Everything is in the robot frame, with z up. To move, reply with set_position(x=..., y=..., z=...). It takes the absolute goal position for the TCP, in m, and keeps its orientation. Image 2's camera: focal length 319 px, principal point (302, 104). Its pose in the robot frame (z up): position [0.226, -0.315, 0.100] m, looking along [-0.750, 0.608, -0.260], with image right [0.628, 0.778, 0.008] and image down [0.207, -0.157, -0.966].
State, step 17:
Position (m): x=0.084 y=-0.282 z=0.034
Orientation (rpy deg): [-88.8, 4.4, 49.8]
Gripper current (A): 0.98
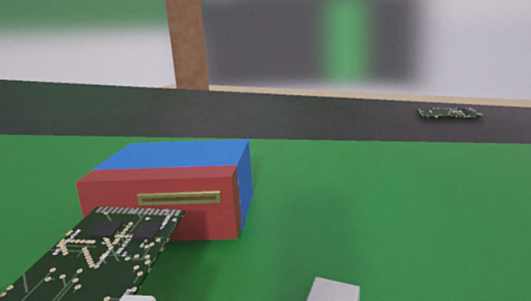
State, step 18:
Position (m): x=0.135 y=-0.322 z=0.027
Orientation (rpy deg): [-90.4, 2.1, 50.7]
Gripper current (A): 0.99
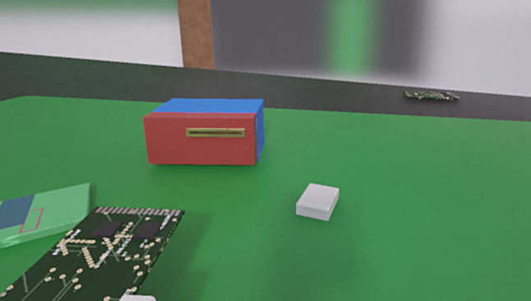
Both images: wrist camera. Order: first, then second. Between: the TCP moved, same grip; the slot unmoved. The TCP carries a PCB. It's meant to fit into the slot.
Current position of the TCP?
x=0.135 y=-0.322 z=0.027
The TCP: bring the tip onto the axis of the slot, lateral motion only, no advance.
set_position(x=0.138, y=-0.318, z=0.027)
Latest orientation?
[-90.4, 2.1, 50.7]
